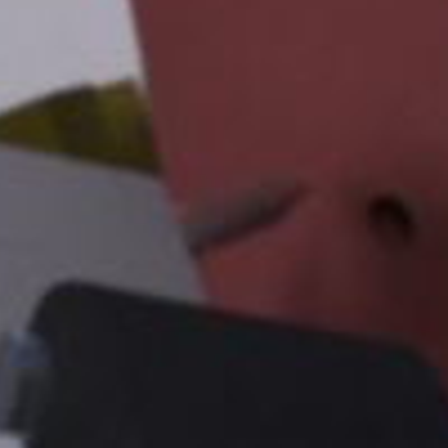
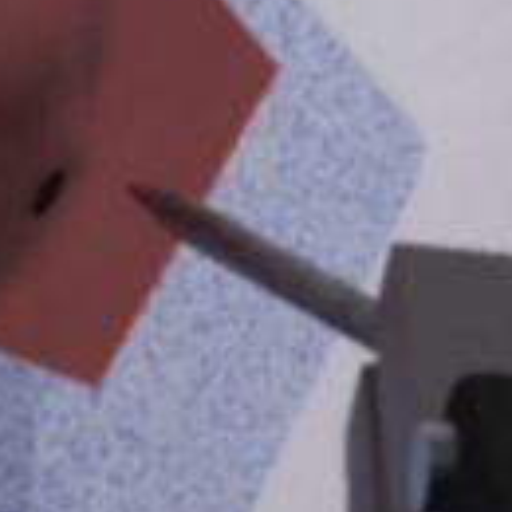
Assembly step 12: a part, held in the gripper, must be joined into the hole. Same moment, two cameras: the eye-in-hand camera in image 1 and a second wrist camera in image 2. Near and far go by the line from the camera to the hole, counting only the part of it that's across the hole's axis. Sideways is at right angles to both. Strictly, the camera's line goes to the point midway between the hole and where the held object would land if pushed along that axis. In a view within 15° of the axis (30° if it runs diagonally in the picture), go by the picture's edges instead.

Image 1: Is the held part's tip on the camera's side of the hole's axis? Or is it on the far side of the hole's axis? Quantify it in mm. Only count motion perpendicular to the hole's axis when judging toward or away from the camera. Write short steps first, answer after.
Image 1: tip at (308, 186), hole at (390, 223)
Image 2: tip at (127, 185), hole at (48, 193)
Let g be the gap along the axis, d the offset away from image 1's camera, and s the offset downward in image 1
s ≈ -4.4 mm
In image 1 it looks 4.5 mm out along the axis: 0.62 g + 0.79 d + 0.02 s = 4.5
In image 2 it looks 5.2 mm out along the axis: 0.91 g - 0.1 d - 0.4 s = 5.2
Solving: g = 4.1 mm, d = 2.6 mm
=> Far side, 2.6 mm
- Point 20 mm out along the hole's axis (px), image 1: (222, 289)
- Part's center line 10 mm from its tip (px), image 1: (224, 218)
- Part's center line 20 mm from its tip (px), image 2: (335, 303)
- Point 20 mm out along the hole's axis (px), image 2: (255, 317)
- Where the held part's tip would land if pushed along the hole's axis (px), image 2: (88, 162)
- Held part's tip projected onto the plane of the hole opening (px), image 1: (339, 175)
